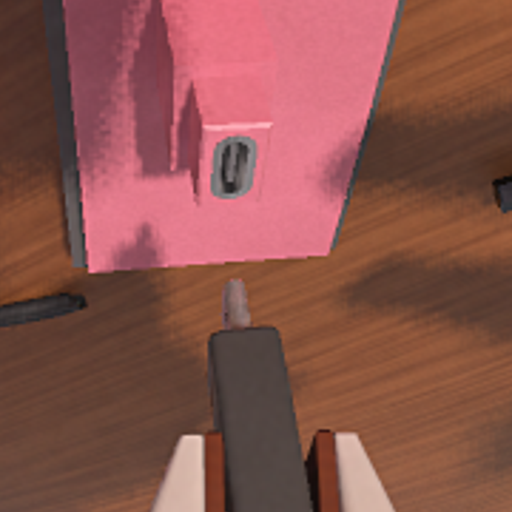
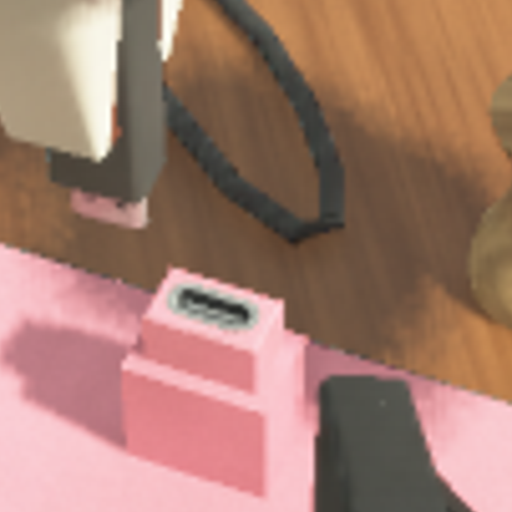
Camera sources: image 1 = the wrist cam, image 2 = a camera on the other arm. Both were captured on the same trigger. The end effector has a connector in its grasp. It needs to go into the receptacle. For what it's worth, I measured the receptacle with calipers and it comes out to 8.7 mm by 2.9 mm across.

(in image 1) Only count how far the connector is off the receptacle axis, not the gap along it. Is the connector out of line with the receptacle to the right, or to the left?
left
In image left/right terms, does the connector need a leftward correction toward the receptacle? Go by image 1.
No
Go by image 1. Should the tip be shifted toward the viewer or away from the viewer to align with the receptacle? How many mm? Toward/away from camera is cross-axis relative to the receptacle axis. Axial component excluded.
toward, 11.5 mm
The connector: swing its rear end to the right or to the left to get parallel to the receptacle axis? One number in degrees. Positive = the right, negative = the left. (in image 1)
0
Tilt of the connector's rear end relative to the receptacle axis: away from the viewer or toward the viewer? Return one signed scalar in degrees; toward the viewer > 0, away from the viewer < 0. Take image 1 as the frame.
0
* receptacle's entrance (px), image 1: (233, 168)
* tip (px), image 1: (232, 298)
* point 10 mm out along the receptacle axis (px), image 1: (248, 239)
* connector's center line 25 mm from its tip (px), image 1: (265, 501)
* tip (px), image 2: (111, 214)
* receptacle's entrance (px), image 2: (212, 307)
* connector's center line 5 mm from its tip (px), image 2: (108, 183)
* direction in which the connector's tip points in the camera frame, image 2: [-0.08, 0.68, 0.73]
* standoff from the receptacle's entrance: 9.7 mm
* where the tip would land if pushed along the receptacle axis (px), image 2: (115, 271)
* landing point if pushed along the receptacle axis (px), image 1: (219, 232)
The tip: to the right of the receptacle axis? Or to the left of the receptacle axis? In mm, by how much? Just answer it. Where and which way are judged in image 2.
left, 10.4 mm
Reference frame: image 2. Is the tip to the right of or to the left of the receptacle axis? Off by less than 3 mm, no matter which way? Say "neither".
left
